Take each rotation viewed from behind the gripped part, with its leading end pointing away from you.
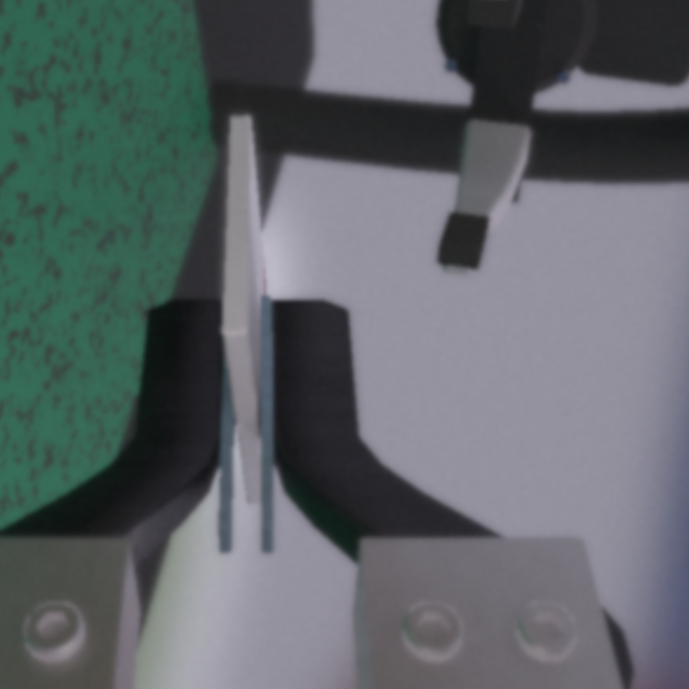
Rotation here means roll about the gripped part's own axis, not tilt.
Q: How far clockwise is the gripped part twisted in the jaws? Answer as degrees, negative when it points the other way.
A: -4.3
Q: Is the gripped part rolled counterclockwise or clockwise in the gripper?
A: counterclockwise
